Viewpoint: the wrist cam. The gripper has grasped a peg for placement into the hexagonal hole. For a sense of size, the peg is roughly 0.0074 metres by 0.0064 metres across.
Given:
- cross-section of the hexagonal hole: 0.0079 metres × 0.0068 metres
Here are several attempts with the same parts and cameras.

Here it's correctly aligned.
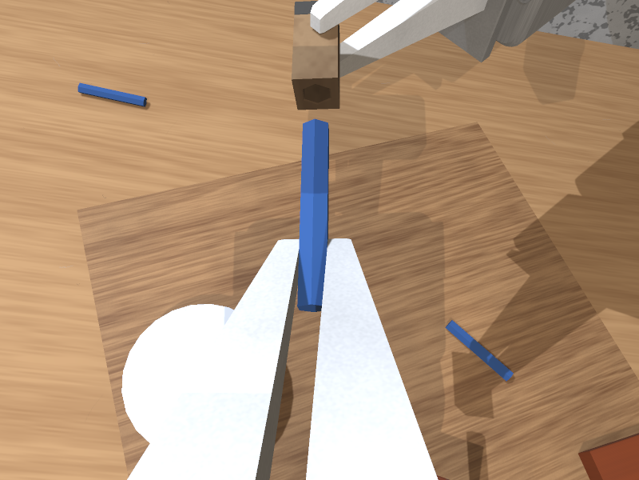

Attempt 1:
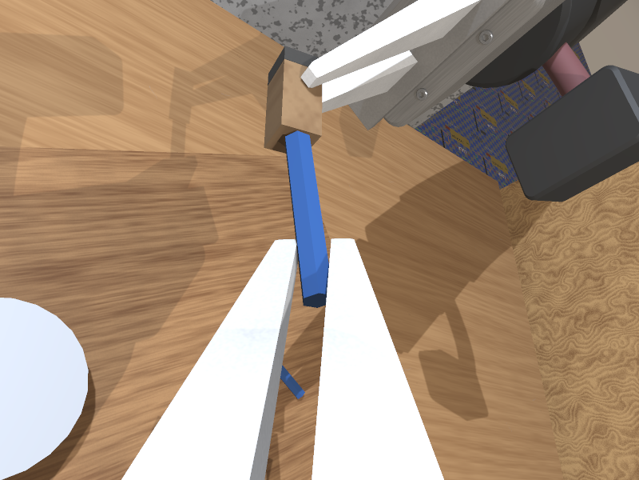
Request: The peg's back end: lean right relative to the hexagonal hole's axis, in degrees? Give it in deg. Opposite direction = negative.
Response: +7
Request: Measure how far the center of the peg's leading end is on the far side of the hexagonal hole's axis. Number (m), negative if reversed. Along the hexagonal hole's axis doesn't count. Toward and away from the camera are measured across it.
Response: -0.0032
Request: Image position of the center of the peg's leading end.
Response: [297, 140]
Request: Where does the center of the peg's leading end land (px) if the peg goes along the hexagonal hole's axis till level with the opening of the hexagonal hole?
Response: [297, 135]
